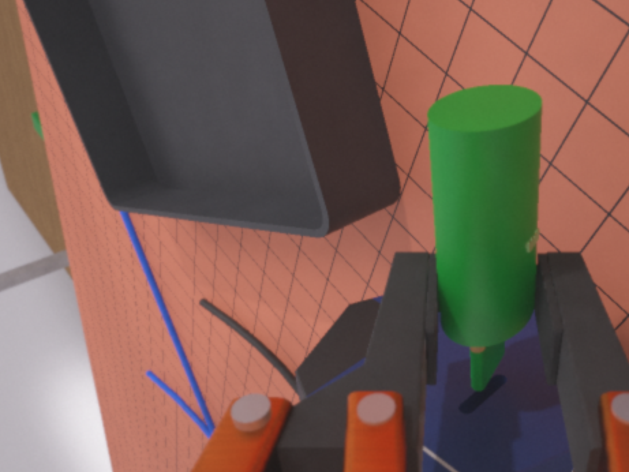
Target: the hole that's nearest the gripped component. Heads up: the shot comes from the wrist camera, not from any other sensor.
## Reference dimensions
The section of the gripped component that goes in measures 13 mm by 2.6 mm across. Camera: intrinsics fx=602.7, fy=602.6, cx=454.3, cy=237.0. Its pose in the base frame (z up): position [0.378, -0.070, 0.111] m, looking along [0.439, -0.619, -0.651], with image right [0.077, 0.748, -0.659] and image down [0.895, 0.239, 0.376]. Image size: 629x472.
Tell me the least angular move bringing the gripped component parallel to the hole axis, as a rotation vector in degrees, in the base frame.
[0, -2, -3]

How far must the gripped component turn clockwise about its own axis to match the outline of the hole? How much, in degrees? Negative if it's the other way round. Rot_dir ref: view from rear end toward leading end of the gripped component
16

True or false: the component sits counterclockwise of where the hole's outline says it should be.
True.

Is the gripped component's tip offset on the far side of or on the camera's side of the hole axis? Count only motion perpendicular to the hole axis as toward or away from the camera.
Far side

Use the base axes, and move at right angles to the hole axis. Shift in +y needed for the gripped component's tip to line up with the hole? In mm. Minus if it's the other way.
1

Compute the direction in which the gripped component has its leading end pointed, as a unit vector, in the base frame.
[1.00, -0.08, -0.04]

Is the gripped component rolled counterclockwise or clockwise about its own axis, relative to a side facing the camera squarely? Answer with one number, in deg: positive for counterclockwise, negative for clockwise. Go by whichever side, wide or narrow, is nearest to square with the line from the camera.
-23

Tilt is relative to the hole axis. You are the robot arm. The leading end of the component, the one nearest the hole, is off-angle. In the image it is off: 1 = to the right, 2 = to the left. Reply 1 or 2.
1

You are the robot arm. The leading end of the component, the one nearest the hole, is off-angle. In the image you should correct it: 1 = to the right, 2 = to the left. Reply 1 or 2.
2

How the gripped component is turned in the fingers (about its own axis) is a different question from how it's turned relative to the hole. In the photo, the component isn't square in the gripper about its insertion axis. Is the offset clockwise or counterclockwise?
Clockwise

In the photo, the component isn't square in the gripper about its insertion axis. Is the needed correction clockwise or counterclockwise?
Counterclockwise
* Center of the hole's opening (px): (483, 393)
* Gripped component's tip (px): (488, 369)
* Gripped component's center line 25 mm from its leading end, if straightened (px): (496, 263)
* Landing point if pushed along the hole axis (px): (487, 385)
